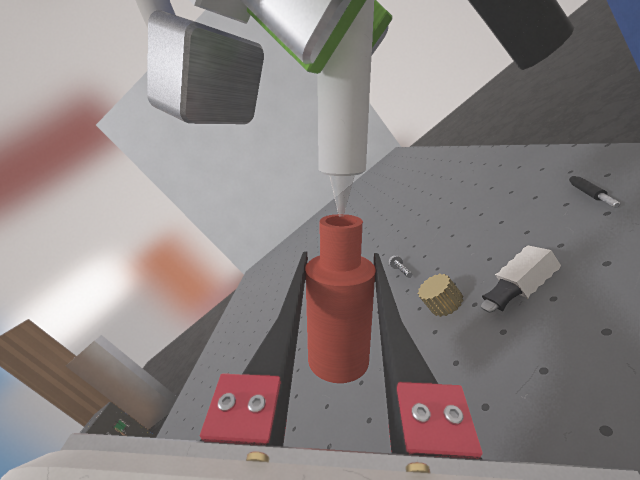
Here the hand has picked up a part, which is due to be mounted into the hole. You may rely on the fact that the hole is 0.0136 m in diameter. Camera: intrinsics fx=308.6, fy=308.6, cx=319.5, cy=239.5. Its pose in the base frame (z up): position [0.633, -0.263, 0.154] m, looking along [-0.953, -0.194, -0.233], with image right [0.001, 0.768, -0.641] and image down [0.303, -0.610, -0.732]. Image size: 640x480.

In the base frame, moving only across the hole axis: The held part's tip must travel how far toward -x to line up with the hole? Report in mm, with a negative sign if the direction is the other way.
0.0

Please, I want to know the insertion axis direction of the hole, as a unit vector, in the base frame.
[-0.09, -0.63, -0.77]

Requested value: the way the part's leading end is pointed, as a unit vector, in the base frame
[-0.09, -0.63, -0.77]

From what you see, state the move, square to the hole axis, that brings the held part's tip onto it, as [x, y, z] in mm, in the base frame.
[0.0, 0.0, 0.0]

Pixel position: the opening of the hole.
[341, 220]

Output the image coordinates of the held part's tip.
[341, 215]

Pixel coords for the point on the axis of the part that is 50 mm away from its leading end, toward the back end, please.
[343, 86]

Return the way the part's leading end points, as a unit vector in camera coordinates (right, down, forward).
[0.01, 0.92, 0.39]

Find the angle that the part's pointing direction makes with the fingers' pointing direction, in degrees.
50°

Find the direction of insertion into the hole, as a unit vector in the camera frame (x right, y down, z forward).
[0.01, 0.92, 0.39]

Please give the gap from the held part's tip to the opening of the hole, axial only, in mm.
2.3 mm

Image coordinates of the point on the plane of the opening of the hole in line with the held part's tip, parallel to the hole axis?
[341, 220]
